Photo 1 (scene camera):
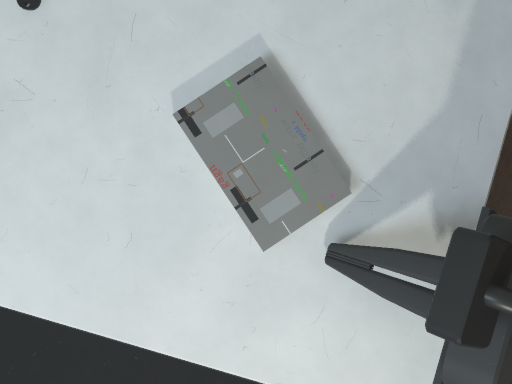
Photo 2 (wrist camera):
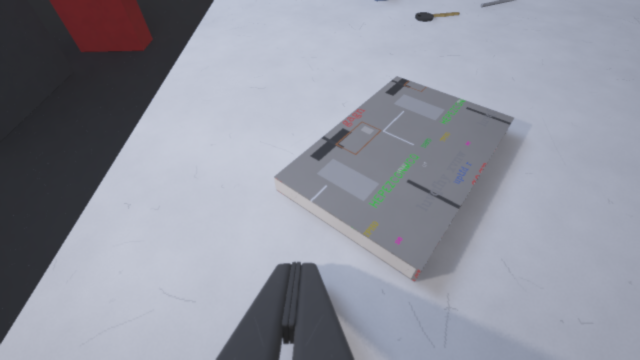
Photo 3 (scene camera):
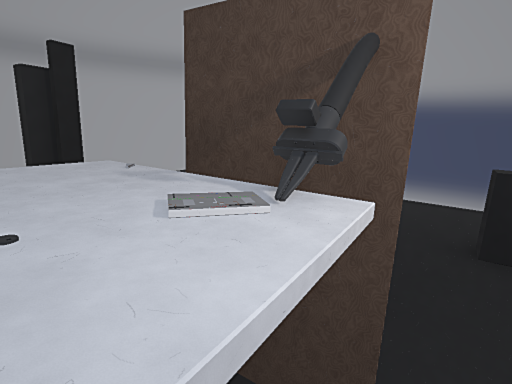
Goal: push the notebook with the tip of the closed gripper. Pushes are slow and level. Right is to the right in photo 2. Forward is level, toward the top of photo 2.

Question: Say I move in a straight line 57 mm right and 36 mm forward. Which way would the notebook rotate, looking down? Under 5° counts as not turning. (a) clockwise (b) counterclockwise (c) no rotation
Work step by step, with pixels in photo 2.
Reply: The push goes from [296, 269] to [410, 202].
In photo 2, it goes mostly right.
The center of mass is at [403, 151].
The push's line passes below the center of mass.
Pushing right, below the center of mass, turns it counterclockwise.
Answer: b
